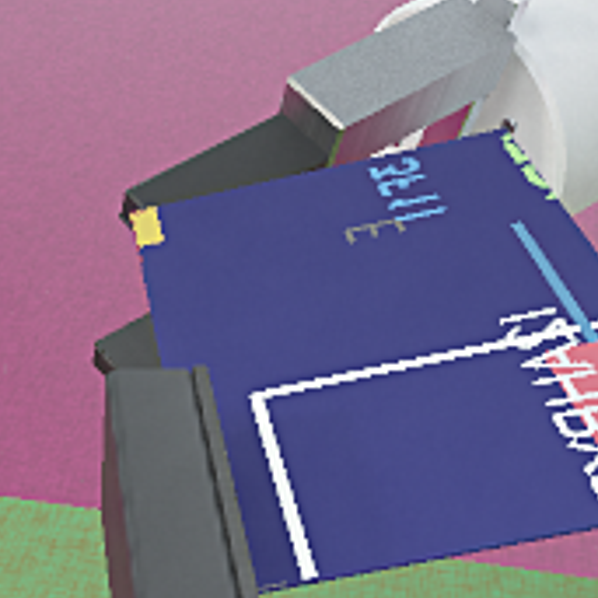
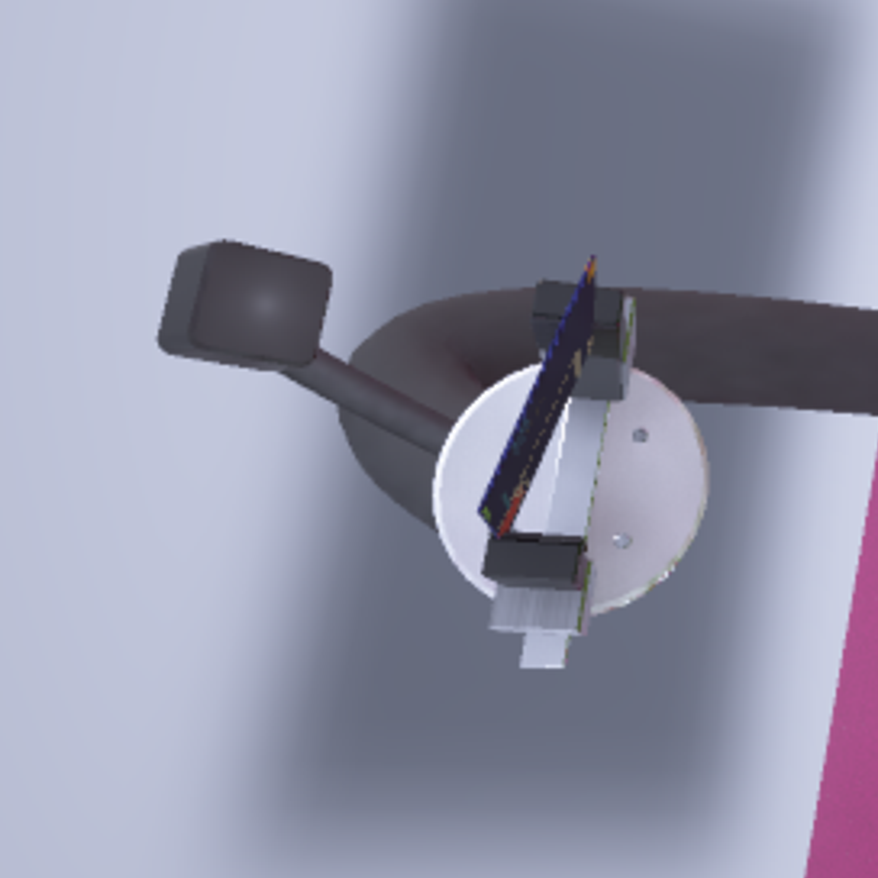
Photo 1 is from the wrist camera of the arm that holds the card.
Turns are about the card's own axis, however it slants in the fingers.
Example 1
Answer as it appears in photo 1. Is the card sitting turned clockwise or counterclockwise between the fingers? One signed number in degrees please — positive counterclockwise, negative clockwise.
13
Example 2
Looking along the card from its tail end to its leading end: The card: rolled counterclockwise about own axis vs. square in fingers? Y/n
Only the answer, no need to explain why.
yes
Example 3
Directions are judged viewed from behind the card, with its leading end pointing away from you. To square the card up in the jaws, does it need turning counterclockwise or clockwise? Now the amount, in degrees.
13° clockwise
